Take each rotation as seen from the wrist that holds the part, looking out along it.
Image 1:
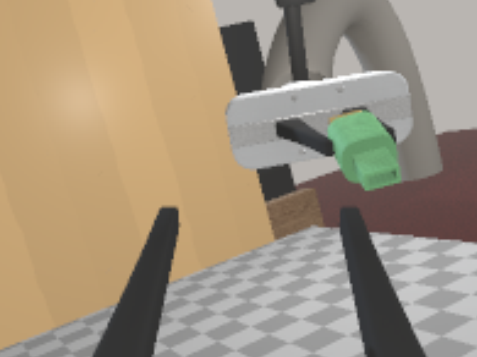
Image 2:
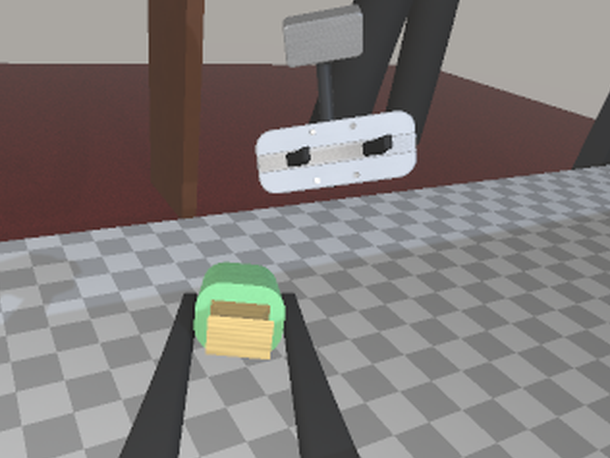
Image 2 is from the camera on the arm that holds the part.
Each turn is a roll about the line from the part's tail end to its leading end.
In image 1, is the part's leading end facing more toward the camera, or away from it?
Toward
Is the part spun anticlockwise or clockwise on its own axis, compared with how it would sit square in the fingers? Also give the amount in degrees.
5.3 deg clockwise
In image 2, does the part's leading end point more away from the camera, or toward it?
Away
